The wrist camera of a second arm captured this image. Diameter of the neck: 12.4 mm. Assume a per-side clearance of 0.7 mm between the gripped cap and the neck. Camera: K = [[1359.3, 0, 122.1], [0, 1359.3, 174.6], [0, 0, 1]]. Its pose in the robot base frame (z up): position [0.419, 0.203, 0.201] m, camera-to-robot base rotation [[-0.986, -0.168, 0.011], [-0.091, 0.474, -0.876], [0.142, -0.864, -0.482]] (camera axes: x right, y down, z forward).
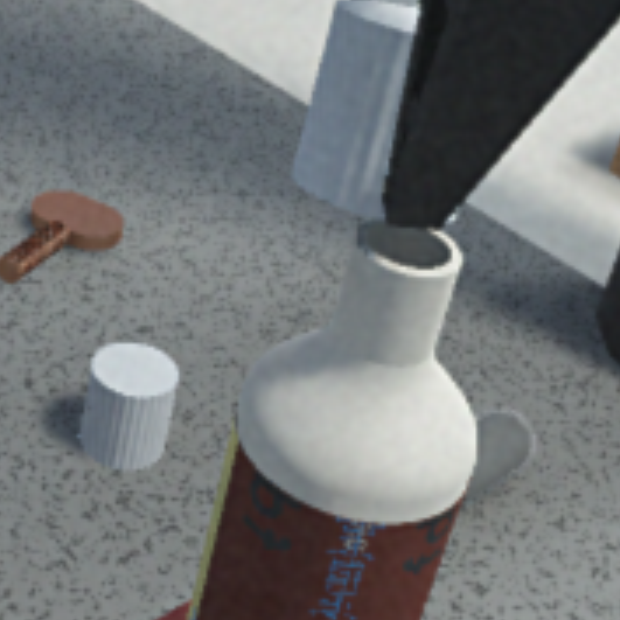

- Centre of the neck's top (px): x=408, y=244
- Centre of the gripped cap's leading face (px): x=373, y=193
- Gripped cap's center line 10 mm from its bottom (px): x=395, y=111
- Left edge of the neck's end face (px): x=355, y=230
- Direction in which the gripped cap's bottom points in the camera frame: [-0.20, 0.93, 0.30]
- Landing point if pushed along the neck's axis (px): x=366, y=220
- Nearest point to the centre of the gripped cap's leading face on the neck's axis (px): x=416, y=217
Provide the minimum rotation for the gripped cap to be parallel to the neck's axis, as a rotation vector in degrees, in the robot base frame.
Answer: [-11, 3, 0]
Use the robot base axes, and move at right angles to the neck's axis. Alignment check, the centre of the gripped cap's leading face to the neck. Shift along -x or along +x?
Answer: -x
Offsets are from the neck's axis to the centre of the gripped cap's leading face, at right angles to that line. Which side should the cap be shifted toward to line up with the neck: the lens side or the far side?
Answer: the lens side
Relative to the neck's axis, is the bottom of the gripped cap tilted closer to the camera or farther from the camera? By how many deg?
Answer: 12 degrees closer
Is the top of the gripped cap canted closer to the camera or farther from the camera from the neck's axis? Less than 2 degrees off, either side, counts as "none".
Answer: Farther
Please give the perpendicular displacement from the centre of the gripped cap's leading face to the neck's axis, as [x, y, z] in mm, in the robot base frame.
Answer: [-4.6, 4.1, 0.0]
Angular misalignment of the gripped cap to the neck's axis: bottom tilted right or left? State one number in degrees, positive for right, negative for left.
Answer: 0
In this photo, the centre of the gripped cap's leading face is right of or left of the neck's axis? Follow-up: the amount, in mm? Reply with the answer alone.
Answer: 5 mm left
